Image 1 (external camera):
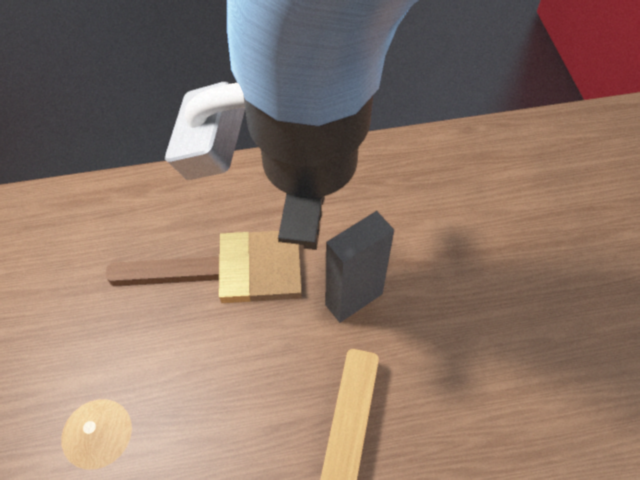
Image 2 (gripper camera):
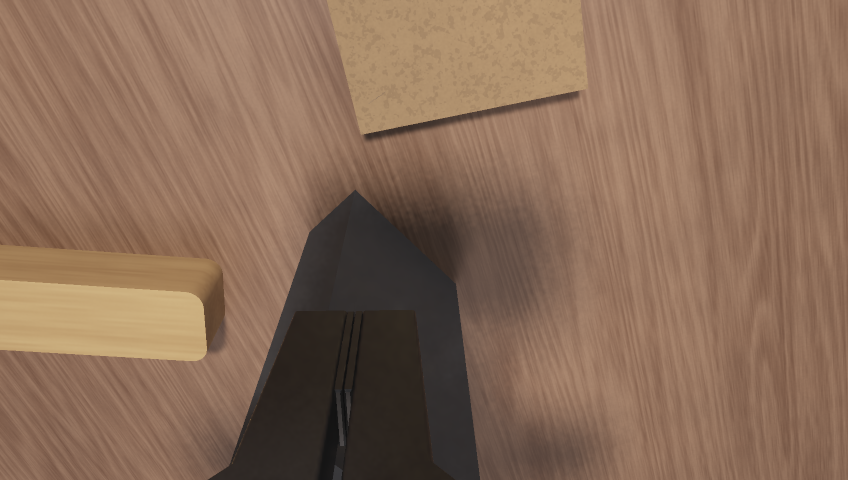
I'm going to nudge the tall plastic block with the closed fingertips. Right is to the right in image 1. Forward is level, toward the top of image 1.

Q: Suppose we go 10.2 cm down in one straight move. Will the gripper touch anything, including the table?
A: Yes.
